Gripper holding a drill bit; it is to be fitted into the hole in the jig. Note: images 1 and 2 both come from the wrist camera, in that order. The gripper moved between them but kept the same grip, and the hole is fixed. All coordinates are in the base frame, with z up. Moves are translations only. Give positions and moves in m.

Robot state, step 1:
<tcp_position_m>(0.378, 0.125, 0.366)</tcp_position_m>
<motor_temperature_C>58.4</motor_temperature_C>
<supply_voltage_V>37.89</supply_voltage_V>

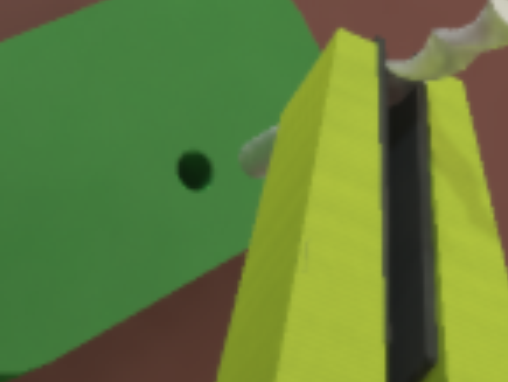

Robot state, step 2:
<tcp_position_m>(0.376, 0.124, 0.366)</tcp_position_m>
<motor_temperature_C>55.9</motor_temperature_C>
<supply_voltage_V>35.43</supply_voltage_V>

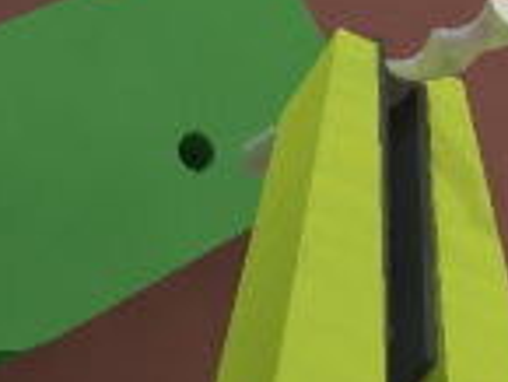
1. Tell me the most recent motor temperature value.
55.9 C
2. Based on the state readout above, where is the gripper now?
(0.376, 0.124, 0.366)
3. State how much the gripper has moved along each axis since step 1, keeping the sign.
(-0.002, -0.001, 0.000)
